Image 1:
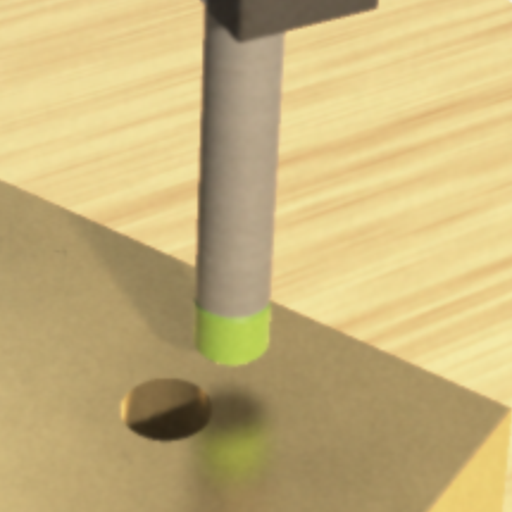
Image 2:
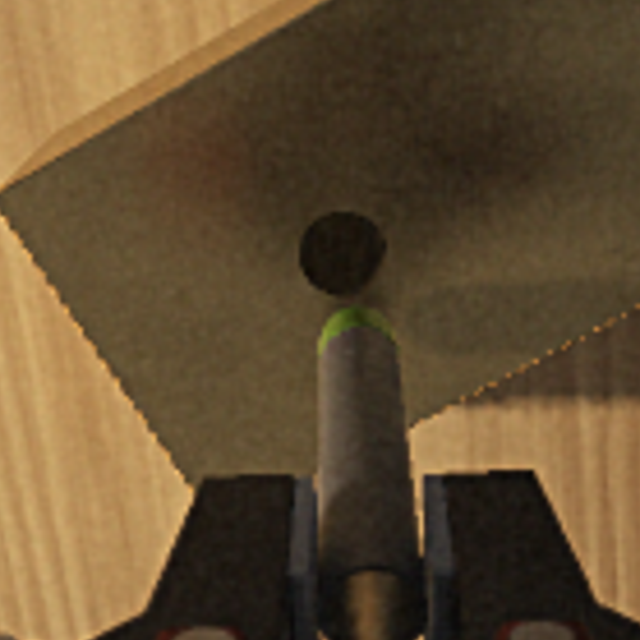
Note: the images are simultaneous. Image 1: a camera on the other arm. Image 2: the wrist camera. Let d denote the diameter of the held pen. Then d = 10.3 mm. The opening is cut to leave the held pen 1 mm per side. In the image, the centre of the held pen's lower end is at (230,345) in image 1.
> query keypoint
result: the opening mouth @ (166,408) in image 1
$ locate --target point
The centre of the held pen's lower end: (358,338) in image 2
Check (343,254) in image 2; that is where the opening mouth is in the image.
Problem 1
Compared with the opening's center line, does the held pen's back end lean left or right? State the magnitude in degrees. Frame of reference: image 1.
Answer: Right, 1.3°

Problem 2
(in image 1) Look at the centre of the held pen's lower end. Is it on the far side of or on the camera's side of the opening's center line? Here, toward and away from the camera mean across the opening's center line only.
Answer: Far side

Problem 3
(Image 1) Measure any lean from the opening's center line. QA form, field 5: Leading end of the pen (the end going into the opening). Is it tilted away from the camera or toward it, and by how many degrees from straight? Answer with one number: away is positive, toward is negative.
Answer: -1.5°

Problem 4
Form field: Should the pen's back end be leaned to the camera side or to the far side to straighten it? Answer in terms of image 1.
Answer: The back end should be leaned 1.5° to the camera side.
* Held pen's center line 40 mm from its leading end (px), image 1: (241,90)
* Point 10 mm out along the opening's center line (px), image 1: (166,349)
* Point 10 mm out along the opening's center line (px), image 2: (342,276)
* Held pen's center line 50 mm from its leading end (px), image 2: (367,519)
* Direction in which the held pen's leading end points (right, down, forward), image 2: [-0.04, -0.37, 0.93]
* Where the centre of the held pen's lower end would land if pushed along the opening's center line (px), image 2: (358,325)
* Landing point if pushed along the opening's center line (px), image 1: (230,377)
